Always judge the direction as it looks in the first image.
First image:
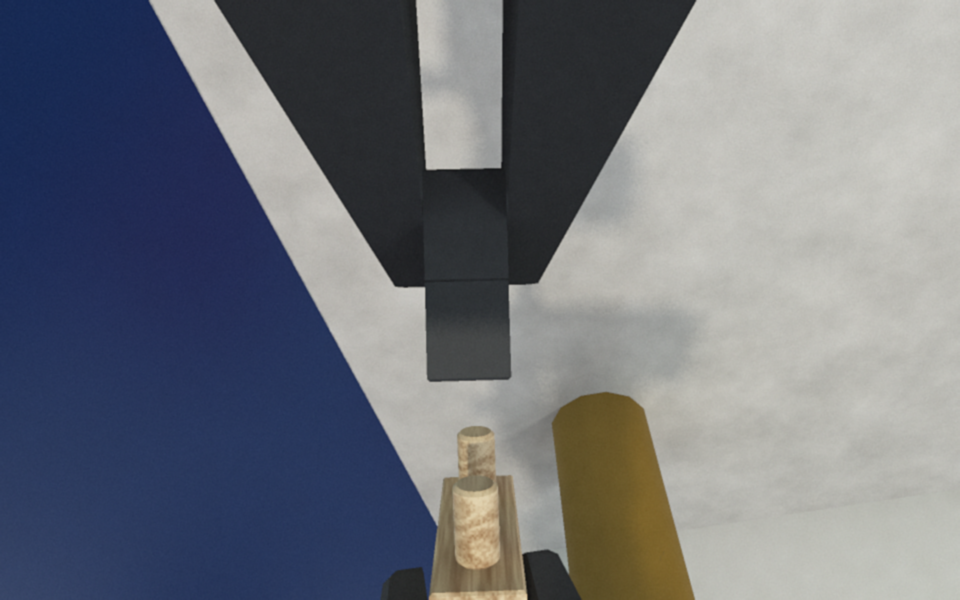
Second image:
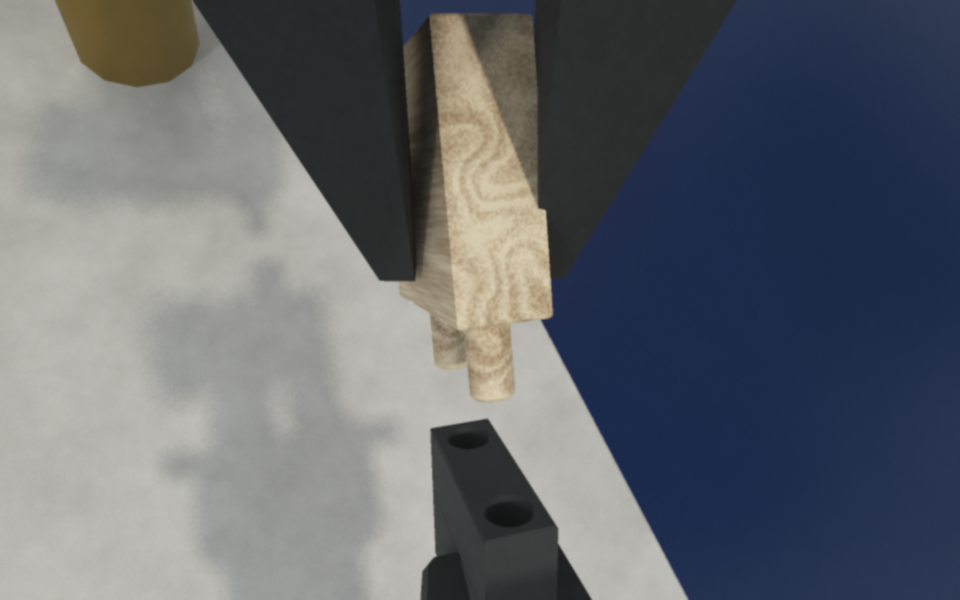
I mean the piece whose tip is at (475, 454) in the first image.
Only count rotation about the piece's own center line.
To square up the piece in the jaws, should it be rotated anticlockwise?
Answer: yes
